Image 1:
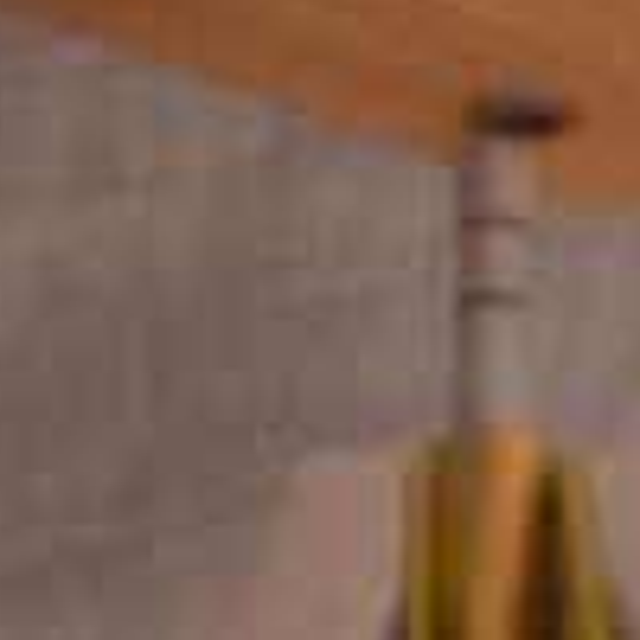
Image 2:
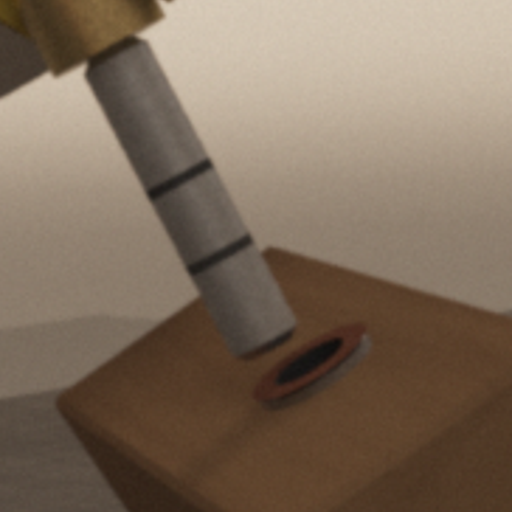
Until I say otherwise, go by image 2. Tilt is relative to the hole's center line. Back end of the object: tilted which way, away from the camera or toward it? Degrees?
Away from the camera, 9.8°
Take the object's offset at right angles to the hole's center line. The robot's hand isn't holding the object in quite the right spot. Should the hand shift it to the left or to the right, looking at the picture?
It should shift it to the right.
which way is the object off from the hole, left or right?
left
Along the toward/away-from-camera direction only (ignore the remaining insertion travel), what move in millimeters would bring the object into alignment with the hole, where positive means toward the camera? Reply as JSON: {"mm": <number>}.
{"mm": 2.0}
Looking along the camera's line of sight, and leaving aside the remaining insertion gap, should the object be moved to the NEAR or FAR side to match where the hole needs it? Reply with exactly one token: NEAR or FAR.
NEAR
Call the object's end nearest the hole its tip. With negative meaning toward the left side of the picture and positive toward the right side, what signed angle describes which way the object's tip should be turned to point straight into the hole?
+5.3°
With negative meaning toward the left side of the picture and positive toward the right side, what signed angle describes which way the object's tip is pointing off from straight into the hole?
-5.3°
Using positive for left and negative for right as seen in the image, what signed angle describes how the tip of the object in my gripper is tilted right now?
5.3°
